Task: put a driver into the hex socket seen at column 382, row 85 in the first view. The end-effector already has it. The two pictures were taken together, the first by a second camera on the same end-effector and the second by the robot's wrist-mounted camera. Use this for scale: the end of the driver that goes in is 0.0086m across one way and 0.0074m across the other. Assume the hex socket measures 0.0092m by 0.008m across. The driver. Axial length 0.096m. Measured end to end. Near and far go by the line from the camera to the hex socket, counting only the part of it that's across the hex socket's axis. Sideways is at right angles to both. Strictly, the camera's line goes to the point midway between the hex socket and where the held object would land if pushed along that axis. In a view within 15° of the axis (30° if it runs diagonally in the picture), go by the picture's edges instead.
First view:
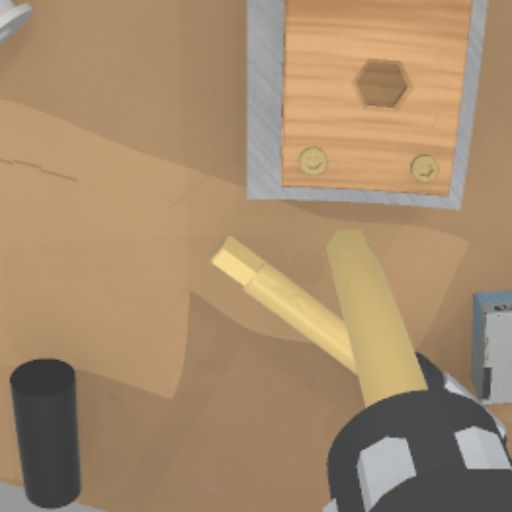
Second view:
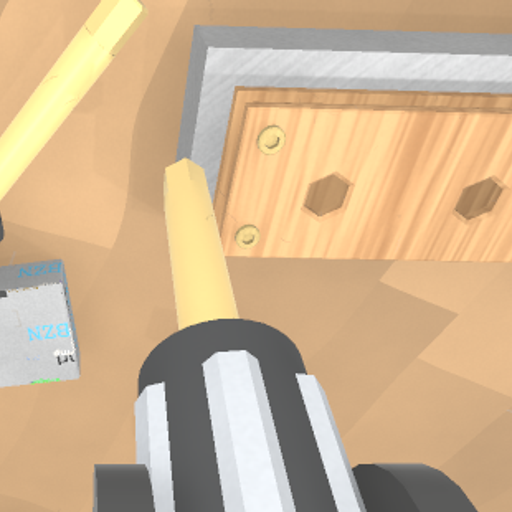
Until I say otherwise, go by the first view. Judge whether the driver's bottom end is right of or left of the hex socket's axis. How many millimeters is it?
left, 18.6 mm

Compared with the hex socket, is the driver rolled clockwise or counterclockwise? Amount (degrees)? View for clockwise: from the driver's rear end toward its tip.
counterclockwise, 2°

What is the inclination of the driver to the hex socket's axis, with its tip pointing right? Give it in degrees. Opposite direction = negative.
-1

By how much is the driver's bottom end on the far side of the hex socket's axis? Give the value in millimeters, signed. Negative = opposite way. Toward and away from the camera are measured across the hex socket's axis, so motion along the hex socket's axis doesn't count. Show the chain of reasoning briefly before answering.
The first view: tip at (348, 246), hex socket at (382, 85)
The second view: tip at (182, 177), hex socket at (327, 197)
Let g be the gap along the axis, d the offset away from the first view's camera, and s the offset to the right in the first view
s ≈ -18.6 mm
In the first view it looks 16.6 mm out along the axis: 0.21 g + 0.91 d + 0.35 s = 16.6
In the second view it looks -20.1 mm out along the axis: 0.54 g - 0.24 d + 0.81 s = -20.1
Solving: g = 1.8 mm, d = 25.0 mm
Answer: +25.0

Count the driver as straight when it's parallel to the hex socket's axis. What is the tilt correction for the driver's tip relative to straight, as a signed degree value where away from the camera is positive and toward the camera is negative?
+3°

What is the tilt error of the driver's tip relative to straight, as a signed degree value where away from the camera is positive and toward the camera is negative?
-3°
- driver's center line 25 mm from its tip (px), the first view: (370, 313)
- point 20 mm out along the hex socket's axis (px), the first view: (404, 105)
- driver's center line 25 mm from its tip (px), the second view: (194, 245)
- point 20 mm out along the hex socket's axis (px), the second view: (361, 246)
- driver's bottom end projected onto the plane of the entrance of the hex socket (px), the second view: (181, 174)
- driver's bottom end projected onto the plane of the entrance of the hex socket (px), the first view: (347, 242)

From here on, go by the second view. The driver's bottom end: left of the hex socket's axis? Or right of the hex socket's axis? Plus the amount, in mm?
left, 22.3 mm

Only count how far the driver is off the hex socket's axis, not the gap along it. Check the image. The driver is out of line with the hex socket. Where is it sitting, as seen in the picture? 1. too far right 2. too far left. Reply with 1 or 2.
2

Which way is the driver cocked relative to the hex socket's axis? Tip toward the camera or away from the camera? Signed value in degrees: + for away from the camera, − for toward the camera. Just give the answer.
-1

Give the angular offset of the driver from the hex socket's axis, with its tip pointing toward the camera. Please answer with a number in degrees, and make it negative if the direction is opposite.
+1
